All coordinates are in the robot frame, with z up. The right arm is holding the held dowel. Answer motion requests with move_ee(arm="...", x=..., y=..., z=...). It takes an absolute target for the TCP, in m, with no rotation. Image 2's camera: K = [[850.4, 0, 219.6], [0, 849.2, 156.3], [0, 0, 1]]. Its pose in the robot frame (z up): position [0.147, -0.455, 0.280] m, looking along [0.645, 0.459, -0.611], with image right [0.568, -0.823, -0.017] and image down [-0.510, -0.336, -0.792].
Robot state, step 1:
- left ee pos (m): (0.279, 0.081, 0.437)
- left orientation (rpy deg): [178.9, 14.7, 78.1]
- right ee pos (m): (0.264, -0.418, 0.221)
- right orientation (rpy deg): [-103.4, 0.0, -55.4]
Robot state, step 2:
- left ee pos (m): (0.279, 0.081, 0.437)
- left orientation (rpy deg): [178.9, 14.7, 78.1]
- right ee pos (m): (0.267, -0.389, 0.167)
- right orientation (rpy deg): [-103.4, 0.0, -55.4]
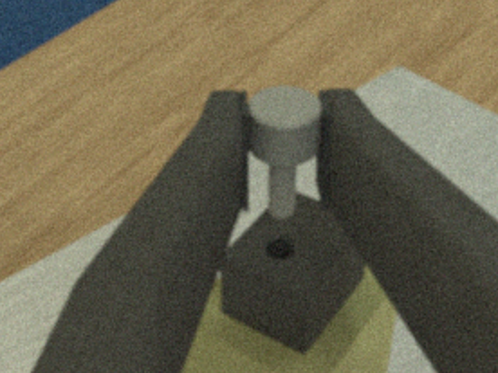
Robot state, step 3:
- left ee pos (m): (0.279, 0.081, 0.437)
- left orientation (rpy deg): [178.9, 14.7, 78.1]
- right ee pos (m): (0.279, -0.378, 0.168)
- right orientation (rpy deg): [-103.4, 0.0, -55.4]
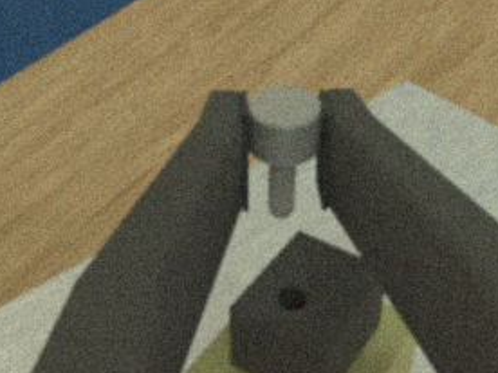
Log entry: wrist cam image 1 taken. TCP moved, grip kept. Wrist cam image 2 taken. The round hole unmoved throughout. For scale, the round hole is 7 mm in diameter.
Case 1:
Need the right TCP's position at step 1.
(0.264, -0.418, 0.221)
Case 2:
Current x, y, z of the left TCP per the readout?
(0.279, 0.081, 0.437)
